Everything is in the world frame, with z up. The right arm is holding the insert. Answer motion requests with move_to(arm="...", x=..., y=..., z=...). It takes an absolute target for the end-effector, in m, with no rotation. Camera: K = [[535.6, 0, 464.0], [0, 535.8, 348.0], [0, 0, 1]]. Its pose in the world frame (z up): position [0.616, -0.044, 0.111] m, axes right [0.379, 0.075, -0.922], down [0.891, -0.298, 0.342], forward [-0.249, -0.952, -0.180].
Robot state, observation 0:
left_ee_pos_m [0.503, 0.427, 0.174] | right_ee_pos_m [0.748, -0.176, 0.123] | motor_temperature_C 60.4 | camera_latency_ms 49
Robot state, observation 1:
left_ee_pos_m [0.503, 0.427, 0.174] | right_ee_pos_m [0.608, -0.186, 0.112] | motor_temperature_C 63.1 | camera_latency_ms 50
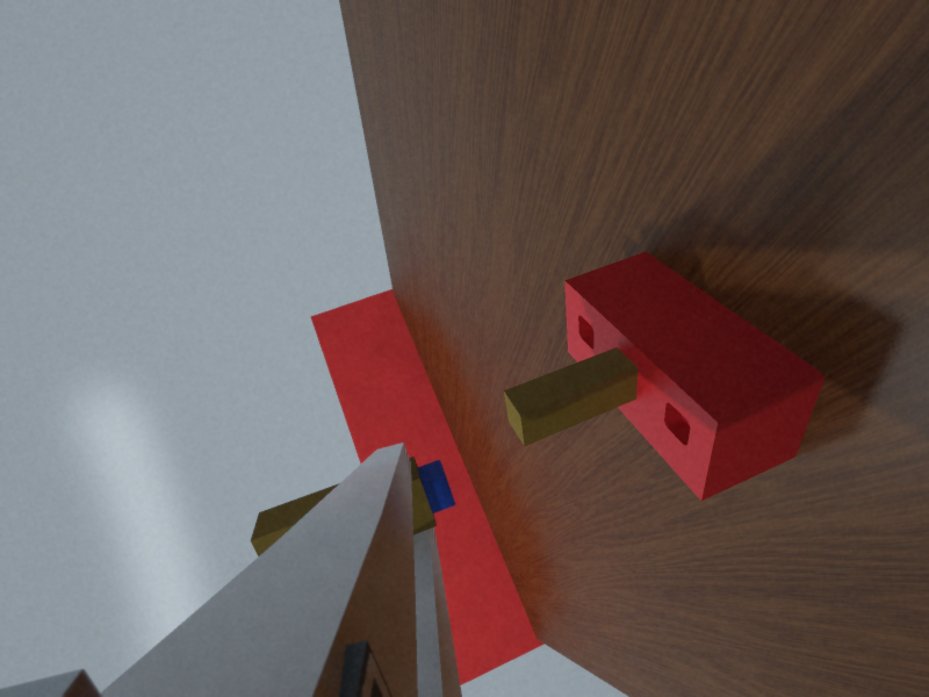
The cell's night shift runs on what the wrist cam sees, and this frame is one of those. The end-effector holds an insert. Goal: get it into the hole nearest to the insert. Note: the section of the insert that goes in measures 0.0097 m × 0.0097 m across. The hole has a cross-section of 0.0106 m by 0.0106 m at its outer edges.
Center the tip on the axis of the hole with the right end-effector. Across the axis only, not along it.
move_to(arm="right", x=0.617, y=-0.198, z=0.112)
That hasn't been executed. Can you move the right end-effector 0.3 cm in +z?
move_to(arm="right", x=0.608, y=-0.186, z=0.115)
